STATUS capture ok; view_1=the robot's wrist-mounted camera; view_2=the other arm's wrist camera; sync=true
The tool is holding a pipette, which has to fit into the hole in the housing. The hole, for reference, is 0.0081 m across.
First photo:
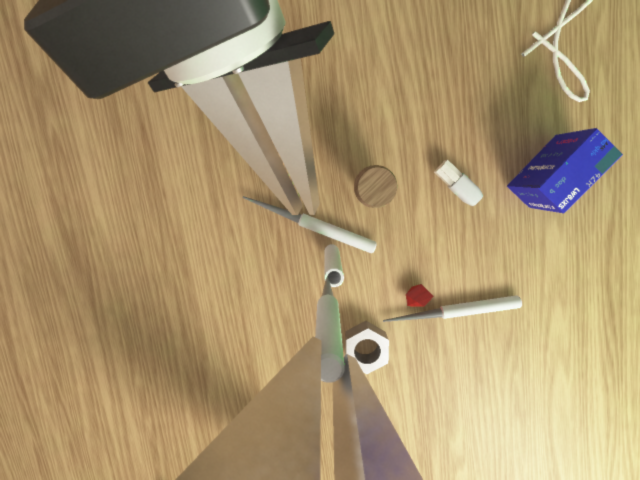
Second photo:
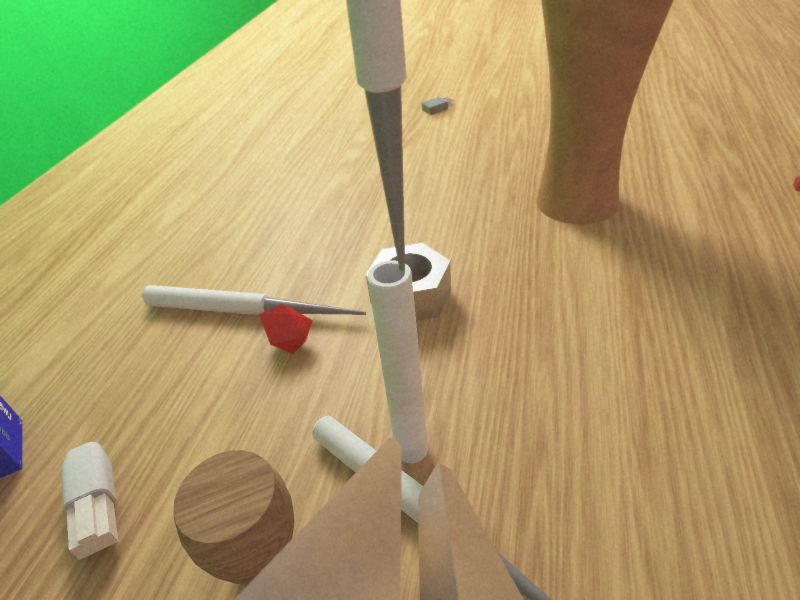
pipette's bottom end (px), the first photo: (327, 278)
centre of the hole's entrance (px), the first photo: (334, 277)
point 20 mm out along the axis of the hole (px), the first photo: (334, 287)
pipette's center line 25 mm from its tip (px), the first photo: (327, 290)
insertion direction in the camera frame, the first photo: [0.01, -0.16, 0.99]
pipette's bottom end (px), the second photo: (402, 268)
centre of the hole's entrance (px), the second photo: (389, 273)
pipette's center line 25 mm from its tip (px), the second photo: (392, 179)
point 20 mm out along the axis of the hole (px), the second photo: (380, 205)
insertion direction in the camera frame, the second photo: [0.09, 0.74, 0.66]
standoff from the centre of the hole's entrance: 0.2 cm
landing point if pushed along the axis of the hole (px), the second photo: (403, 276)
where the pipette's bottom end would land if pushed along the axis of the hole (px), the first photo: (327, 276)

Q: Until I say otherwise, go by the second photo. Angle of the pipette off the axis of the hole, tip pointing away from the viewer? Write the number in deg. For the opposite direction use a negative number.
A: 0.0

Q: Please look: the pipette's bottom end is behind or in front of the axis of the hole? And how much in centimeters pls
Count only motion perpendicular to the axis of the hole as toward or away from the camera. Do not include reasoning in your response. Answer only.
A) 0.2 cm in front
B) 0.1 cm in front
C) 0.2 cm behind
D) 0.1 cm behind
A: A

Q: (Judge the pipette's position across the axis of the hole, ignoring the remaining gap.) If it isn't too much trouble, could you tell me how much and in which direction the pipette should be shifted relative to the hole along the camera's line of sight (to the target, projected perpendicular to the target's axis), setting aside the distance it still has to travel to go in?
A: 2 mm away from the camera

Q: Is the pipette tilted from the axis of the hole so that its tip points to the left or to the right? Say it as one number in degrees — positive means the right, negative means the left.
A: 0.0
